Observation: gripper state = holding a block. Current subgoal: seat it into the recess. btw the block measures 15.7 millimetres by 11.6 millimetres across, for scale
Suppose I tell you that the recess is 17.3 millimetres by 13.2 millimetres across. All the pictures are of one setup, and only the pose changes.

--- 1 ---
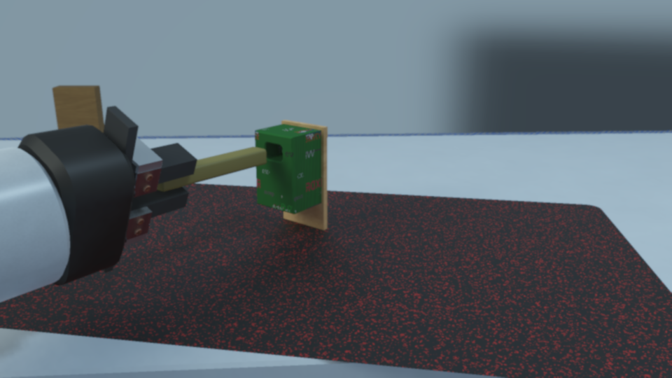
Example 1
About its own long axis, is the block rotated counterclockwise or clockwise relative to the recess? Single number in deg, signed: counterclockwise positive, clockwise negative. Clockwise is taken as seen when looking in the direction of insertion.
0

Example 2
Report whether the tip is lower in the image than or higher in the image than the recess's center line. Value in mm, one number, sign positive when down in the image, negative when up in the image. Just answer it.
-0.7

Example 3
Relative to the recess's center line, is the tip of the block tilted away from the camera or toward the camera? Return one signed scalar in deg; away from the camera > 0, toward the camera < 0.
-2

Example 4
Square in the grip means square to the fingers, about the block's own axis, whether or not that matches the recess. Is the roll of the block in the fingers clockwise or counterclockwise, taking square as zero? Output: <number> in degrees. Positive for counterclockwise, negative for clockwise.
24
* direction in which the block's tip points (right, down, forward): [0.64, -0.23, 0.74]

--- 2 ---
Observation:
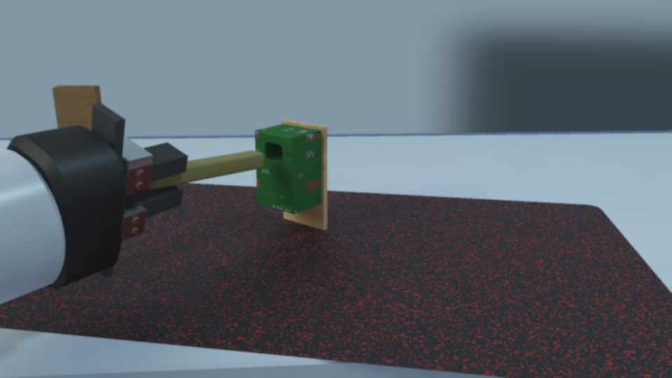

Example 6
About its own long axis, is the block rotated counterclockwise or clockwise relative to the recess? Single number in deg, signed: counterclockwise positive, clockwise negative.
0

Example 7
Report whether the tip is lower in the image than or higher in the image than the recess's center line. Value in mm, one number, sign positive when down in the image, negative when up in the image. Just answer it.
1.6

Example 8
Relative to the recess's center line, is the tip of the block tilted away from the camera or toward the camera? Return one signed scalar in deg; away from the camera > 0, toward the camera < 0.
-5

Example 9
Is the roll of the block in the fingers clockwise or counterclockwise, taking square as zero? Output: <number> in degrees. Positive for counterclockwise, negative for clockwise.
18
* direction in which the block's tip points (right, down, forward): [0.69, -0.18, 0.70]

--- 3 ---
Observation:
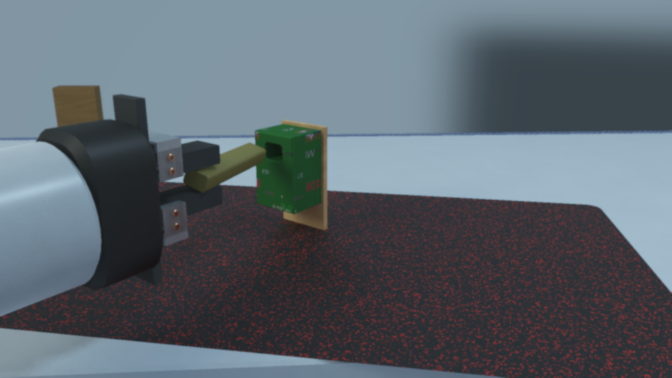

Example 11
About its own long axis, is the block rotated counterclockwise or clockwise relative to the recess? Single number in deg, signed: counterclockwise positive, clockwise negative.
-20

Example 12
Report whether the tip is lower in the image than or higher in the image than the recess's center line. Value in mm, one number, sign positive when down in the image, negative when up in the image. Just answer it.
-3.4

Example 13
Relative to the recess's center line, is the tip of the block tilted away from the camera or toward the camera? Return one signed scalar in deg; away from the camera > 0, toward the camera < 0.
21

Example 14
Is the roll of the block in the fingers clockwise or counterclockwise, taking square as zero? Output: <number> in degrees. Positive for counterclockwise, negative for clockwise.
-20
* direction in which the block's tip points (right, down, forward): [0.27, -0.24, 0.93]

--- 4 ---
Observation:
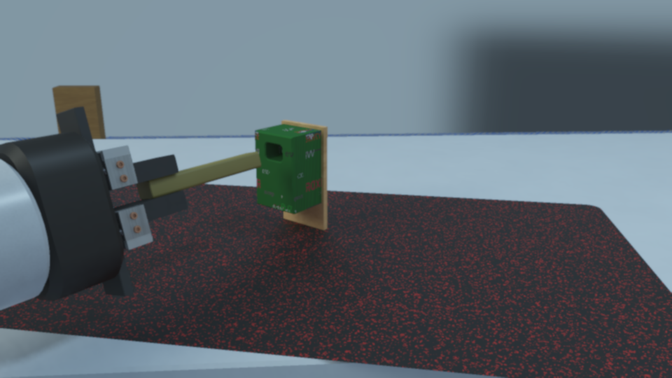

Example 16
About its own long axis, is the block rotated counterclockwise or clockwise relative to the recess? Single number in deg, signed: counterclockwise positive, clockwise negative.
15

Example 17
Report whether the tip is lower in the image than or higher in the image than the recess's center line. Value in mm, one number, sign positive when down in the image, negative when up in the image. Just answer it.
1.5

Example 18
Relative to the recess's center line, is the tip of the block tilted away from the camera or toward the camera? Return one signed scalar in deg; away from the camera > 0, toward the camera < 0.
-2

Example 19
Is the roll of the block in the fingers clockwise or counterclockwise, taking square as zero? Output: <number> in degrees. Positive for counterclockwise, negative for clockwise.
-1
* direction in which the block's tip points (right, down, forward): [0.64, -0.24, 0.73]

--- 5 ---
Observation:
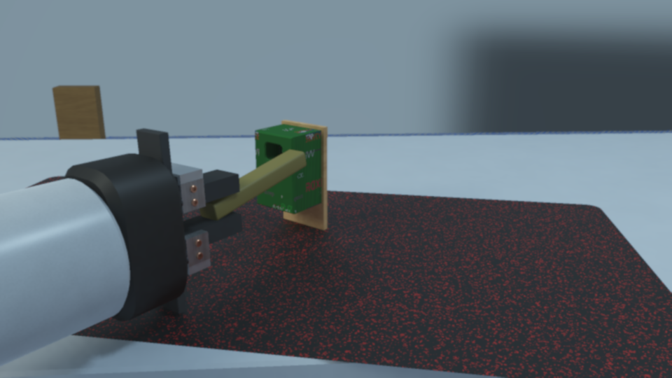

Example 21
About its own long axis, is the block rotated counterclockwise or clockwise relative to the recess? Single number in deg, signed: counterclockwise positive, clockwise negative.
1

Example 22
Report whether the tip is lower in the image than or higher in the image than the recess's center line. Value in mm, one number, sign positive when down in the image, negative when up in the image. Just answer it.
8.8

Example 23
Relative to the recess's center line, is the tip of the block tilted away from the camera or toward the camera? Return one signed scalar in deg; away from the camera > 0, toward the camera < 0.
-2

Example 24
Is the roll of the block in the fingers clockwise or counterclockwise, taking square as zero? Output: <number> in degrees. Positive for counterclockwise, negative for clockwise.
-1
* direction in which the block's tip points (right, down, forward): [0.58, -0.41, 0.70]

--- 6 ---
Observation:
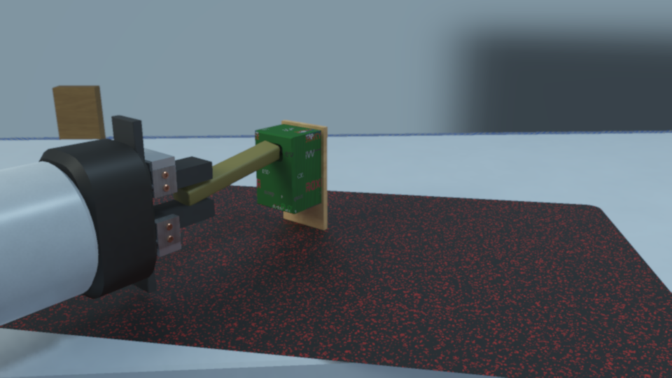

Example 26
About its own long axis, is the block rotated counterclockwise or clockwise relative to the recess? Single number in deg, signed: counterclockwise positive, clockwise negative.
-12

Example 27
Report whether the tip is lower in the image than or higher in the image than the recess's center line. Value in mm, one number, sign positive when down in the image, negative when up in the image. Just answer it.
-2.1

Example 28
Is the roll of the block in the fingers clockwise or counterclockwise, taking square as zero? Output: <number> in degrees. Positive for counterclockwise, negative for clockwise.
-11
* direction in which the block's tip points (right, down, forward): [0.57, -0.38, 0.72]

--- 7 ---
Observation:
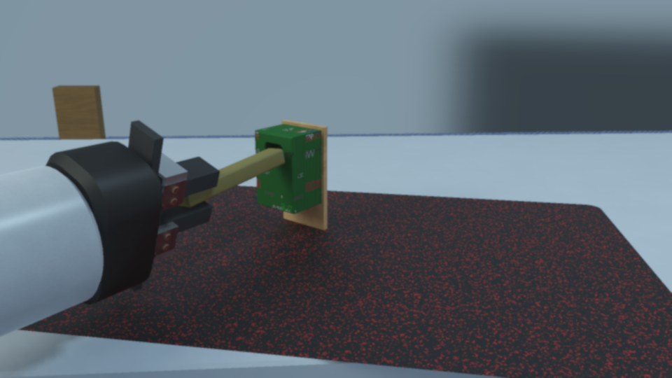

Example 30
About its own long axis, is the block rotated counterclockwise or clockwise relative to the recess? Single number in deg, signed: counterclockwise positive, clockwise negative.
6

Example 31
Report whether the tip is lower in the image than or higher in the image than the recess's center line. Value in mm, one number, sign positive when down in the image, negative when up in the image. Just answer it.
3.1

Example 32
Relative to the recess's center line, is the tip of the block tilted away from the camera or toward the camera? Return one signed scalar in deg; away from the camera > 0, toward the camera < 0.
-2

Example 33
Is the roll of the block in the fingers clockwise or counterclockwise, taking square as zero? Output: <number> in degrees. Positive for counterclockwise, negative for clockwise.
26
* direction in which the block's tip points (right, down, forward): [0.60, -0.34, 0.72]
